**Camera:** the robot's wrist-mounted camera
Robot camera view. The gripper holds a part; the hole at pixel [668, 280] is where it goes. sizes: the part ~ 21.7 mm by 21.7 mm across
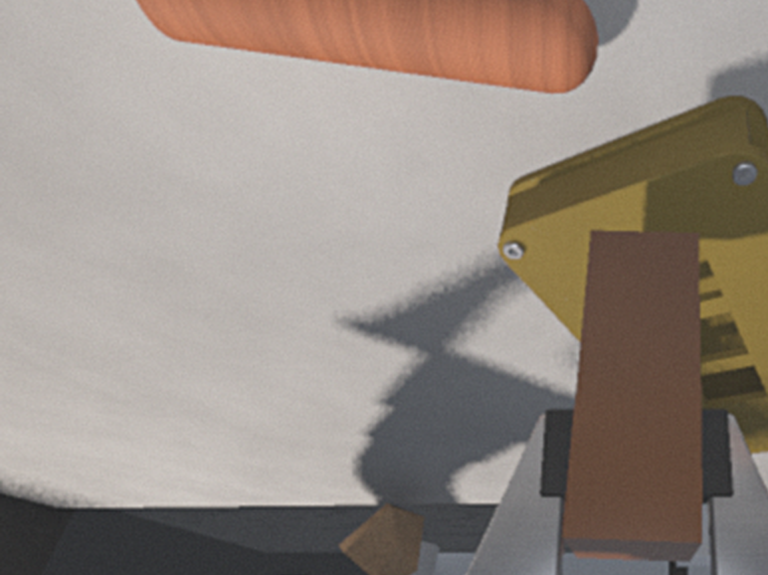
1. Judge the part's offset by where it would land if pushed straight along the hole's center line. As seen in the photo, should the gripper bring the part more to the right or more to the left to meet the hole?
It should bring it more to the right.
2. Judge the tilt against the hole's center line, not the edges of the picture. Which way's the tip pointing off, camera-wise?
Toward the camera.
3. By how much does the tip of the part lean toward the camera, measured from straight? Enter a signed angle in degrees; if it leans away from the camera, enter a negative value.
3°
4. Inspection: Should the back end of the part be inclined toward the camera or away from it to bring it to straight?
The back end should be inclined 3° toward the camera.
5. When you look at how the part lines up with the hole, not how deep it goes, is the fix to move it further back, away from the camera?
Yes
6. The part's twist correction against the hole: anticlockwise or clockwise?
The twist correction is anticlockwise.
